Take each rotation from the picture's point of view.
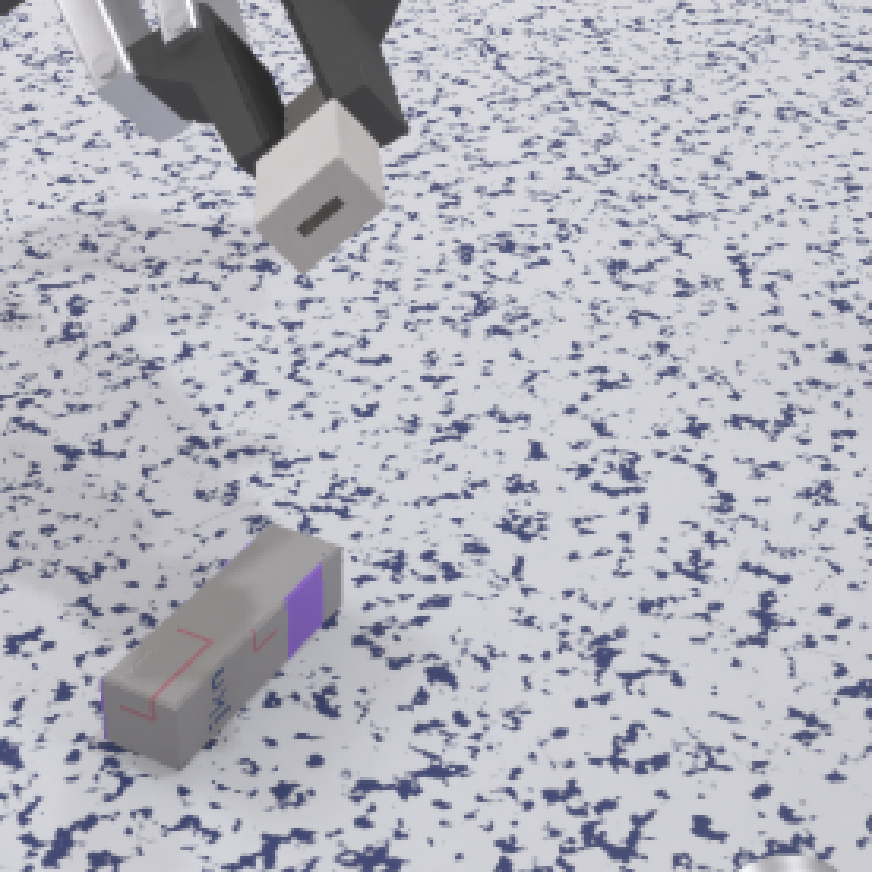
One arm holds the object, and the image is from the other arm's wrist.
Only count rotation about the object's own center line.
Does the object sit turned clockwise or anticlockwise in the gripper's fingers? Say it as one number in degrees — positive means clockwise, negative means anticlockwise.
-9.5
